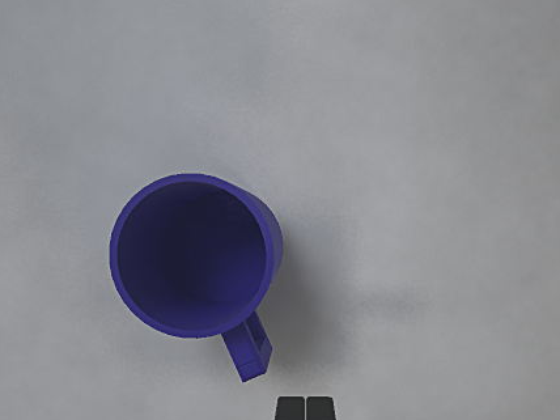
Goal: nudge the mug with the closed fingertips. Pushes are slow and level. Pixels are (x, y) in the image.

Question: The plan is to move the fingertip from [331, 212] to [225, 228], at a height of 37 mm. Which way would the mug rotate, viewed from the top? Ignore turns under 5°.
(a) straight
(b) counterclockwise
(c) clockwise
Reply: b
